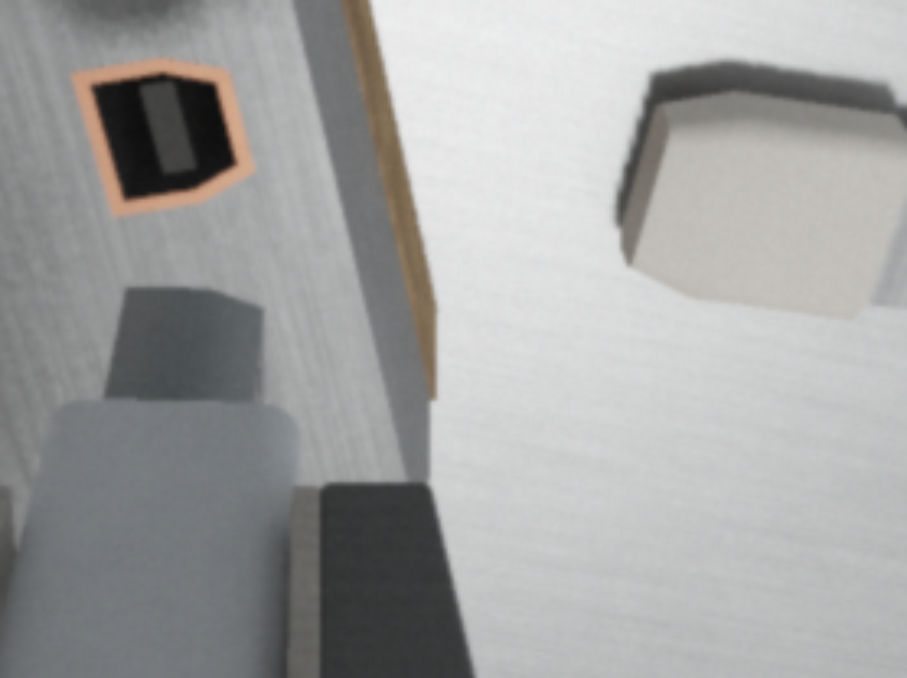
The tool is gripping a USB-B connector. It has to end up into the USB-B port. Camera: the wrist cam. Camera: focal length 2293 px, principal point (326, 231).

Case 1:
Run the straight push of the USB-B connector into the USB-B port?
Not yet. Twist the USB-B connector 12° anticlockwise, as seen from its tail end. Shift the USB-B connector 4.3 mm to the left and 1.4 mm further from the camera. Then slide it straight in.
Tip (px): (197, 348)
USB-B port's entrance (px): (166, 133)
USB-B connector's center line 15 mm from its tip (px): (171, 520)
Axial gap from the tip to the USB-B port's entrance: 25.6 mm
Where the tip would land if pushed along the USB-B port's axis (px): (236, 128)
